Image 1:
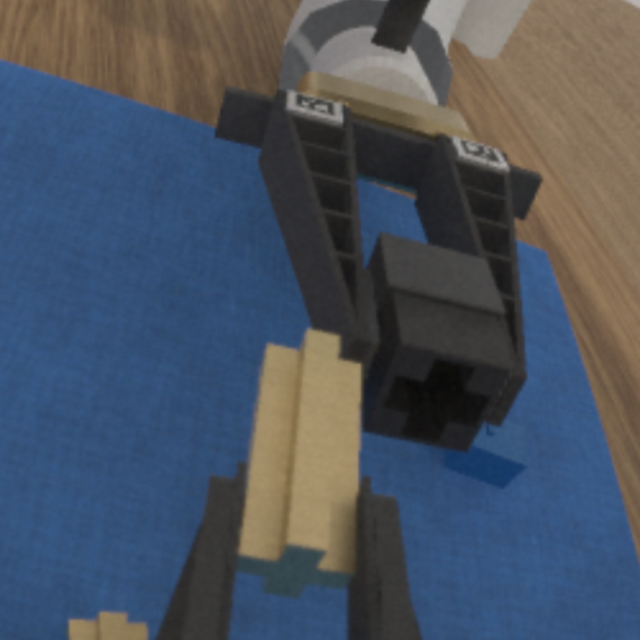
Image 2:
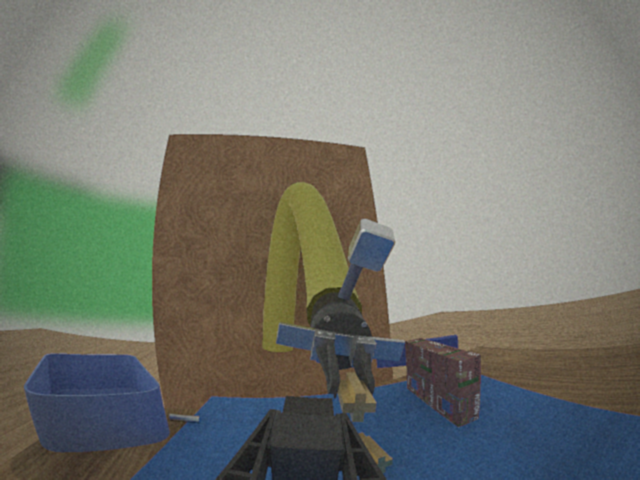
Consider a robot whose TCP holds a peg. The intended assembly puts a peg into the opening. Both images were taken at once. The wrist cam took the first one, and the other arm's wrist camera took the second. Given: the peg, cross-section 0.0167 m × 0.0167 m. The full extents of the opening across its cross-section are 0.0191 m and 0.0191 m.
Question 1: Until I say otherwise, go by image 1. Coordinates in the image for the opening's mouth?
(436, 402)

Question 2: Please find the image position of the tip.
(310, 364)

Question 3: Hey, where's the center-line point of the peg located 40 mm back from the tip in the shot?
(293, 569)

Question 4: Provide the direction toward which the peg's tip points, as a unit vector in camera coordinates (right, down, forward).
[0.08, -0.70, 0.71]

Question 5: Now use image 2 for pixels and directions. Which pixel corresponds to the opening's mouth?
(308, 414)

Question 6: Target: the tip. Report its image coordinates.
(359, 408)

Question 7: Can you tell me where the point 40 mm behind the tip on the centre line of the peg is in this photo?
(349, 384)

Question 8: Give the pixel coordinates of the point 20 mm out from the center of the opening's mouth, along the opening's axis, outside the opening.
(309, 394)

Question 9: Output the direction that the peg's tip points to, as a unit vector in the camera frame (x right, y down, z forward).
[0.01, -0.27, -0.96]

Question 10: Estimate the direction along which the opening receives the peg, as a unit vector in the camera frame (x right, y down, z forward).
[0.01, -0.08, -1.00]

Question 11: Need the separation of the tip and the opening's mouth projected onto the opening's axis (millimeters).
1.8 mm

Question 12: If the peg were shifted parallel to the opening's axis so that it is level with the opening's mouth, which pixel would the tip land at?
(360, 409)

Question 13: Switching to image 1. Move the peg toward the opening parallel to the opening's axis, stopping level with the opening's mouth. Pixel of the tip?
(310, 358)

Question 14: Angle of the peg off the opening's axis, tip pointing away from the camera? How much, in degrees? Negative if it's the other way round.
-10

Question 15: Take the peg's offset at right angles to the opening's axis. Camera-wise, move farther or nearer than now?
Farther

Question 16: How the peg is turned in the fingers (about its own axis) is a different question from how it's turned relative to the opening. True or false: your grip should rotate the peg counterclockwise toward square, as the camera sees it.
True

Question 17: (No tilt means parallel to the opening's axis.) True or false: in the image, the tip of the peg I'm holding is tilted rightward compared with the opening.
True

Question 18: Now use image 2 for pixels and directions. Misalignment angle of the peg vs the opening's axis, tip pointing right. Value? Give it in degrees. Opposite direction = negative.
1
